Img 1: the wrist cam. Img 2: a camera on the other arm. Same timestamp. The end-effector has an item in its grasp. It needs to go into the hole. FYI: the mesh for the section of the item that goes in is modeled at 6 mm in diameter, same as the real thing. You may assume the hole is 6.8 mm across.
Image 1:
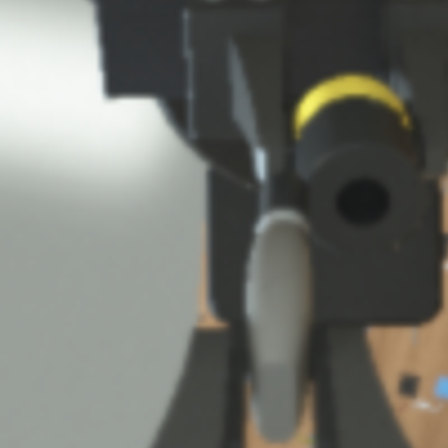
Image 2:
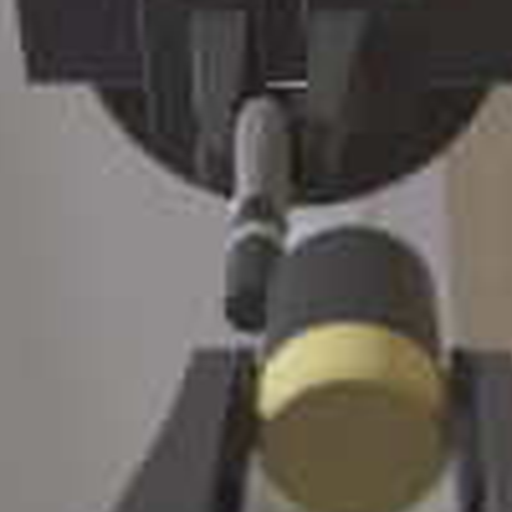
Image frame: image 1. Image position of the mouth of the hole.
[363, 202]

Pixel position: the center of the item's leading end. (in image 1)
[285, 191]

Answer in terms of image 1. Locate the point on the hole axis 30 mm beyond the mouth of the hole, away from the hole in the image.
[387, 338]

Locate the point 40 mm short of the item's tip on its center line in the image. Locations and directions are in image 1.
[276, 394]

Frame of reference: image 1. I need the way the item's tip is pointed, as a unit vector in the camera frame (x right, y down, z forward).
[0.07, -0.49, 0.87]

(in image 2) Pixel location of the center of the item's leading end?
[252, 310]

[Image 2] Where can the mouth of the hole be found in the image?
[352, 296]

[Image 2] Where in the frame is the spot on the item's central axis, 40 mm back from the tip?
[266, 138]

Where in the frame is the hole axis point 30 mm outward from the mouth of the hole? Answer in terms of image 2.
[353, 165]

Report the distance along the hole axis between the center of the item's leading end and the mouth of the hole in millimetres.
0 mm

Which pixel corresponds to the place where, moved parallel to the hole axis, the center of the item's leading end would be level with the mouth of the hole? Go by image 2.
[252, 311]

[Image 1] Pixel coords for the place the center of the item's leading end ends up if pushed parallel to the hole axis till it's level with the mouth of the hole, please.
[285, 190]

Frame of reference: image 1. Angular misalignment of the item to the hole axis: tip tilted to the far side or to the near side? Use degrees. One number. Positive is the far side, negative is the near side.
-1

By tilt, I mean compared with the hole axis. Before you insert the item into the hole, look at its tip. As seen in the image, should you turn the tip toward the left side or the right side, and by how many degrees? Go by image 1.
The left side, 2 degrees

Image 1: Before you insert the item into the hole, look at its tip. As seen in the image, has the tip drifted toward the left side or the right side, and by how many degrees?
The right side, 2 degrees

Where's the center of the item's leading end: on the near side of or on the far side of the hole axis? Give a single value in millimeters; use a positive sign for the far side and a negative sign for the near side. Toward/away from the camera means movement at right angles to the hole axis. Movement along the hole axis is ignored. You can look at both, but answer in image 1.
-3

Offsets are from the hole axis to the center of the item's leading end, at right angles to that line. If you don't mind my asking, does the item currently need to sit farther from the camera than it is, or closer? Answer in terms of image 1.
farther

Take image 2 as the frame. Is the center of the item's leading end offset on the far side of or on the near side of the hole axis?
far side
